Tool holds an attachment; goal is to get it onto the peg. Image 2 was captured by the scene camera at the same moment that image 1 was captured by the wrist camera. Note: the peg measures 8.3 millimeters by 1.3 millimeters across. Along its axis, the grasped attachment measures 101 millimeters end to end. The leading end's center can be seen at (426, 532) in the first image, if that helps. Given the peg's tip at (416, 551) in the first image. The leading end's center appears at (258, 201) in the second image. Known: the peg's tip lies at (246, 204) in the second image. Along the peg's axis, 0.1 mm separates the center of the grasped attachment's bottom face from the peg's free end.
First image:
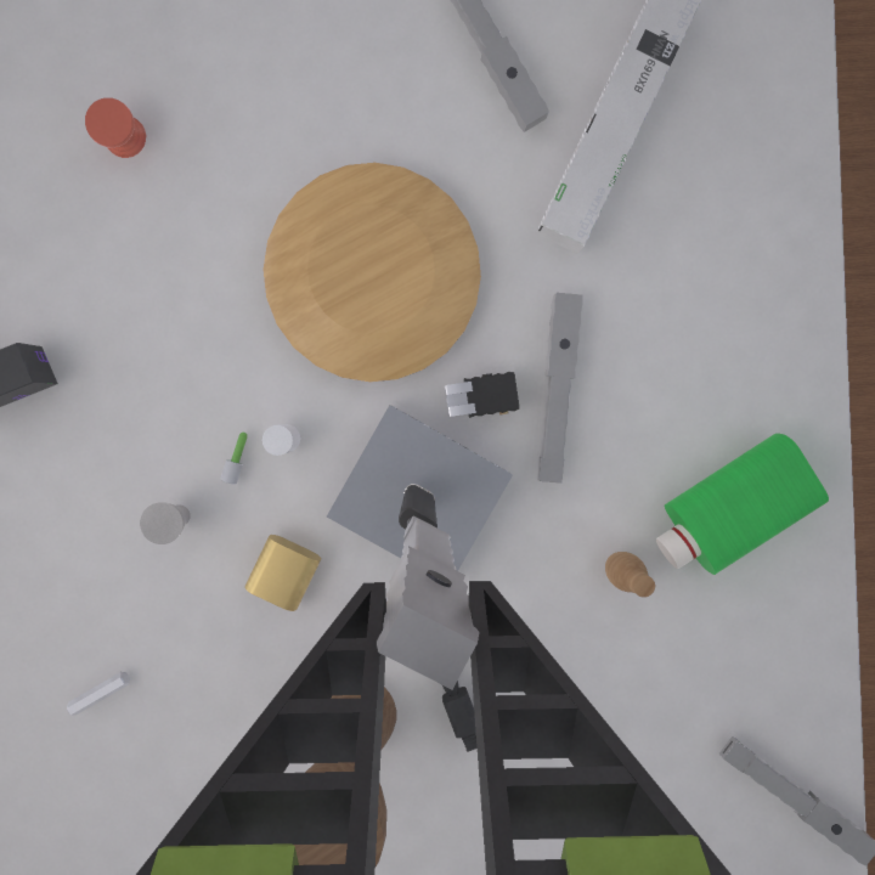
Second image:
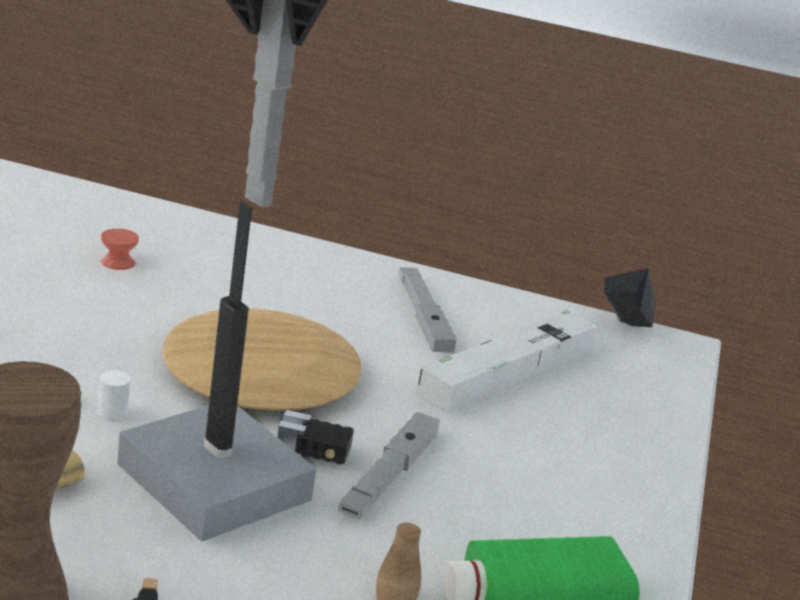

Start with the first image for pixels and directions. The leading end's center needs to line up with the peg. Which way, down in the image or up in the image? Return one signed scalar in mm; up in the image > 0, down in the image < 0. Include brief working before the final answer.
Leading end at (426, 532), peg at (416, 551)
Gap along the axis ≈ 0.1 mm
Pushed straight on, it lands at (426, 532)
Its miss has a component of 18.8 px up in the image
Scale that way ≈ 3.12 px/mm
Offset = 18.8 / 3.12 = 6.0 mm
Final answer: -6.0
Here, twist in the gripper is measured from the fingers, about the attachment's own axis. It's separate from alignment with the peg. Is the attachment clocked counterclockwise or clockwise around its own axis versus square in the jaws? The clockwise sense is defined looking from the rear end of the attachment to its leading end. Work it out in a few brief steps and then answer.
Across its leading end, its midline runs from (408, 523) to (444, 542)
Square in the fingers, that would run from (406, 533) to (446, 532)
So it's rolled about 28° clockwise
Final answer: clockwise
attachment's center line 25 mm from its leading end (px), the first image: (426, 549)
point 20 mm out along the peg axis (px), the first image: (415, 566)
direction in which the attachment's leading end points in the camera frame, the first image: [-0.02, -0.04, 1.00]
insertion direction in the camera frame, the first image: [-0.02, -0.04, 1.00]
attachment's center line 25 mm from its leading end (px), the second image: (264, 150)
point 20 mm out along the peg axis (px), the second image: (250, 163)
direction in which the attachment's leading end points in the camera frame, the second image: [-0.15, 0.88, 0.45]
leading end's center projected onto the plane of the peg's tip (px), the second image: (258, 201)
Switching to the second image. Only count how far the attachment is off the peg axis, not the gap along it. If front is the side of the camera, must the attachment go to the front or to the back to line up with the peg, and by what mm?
To the front, 4.4 mm.
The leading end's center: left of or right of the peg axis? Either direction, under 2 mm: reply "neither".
right
